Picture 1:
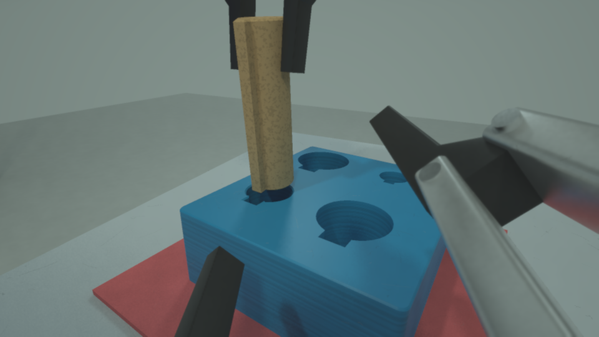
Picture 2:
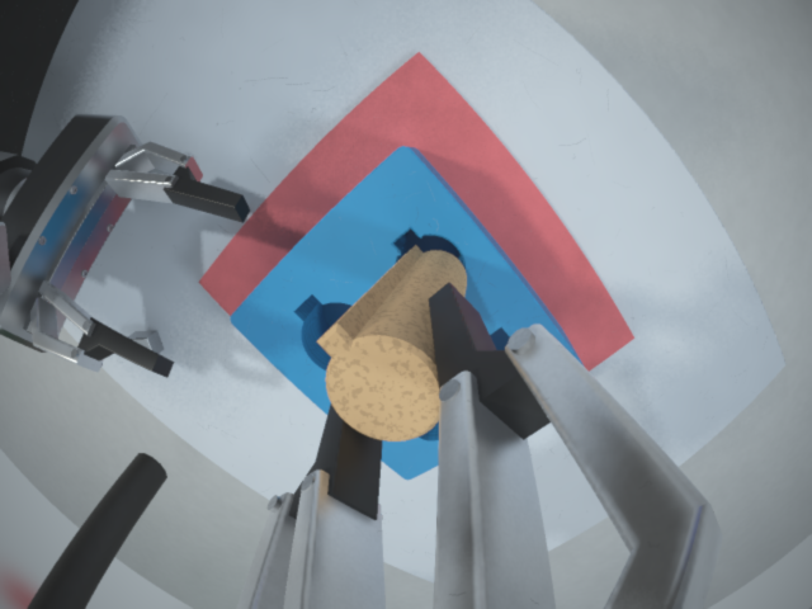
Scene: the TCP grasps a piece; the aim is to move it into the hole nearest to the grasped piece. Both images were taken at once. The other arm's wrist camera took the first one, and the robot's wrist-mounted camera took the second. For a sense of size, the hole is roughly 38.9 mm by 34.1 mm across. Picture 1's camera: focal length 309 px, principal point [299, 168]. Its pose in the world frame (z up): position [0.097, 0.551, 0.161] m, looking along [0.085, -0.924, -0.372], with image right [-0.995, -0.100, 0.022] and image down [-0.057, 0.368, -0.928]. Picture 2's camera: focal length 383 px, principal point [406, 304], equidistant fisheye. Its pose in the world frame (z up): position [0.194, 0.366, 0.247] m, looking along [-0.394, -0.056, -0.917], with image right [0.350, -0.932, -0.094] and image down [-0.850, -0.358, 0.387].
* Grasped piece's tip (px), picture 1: [273, 180]
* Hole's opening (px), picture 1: [269, 190]
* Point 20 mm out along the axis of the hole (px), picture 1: [269, 165]
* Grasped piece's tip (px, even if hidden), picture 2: [437, 279]
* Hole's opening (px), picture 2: [430, 268]
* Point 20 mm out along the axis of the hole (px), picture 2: [428, 281]
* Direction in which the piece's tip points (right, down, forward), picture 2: [0.19, -0.31, 0.93]
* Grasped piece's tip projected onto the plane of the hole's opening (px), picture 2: [437, 275]
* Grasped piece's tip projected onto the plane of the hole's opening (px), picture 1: [273, 188]

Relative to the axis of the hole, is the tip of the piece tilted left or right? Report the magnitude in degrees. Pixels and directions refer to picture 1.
Right, 3°

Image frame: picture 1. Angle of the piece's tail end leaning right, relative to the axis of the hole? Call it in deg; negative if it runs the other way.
-3

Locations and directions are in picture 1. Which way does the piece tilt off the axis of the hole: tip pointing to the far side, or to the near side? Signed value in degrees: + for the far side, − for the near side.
6

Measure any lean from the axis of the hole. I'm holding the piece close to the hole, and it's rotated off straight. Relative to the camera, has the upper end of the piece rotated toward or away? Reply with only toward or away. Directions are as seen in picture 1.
toward

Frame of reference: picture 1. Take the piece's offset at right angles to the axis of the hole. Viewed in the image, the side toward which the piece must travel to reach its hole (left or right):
Left

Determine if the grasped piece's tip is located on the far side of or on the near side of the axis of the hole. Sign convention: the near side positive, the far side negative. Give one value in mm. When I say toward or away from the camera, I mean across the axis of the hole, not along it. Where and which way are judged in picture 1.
-4.2
